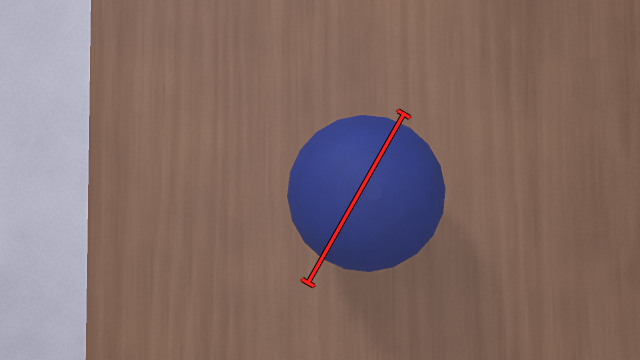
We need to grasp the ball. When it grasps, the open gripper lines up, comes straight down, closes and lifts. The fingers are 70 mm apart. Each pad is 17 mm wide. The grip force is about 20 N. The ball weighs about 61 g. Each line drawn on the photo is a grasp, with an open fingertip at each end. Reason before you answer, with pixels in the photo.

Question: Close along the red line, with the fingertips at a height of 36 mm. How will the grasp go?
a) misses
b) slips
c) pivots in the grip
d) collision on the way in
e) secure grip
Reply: Open fingertips: (308, 282) and (403, 114)
Way in: clear.
The fingers overlap it by 22 mm from their tips.
Width at the pads: 55 mm
Once gripped, the pads press on it about 10° from head-on.
Weight: about 61 g
Center of mass: (365, 192), 3 mm horizontally from the middle of where it's gripped
The pads can hold that.
Answer: e
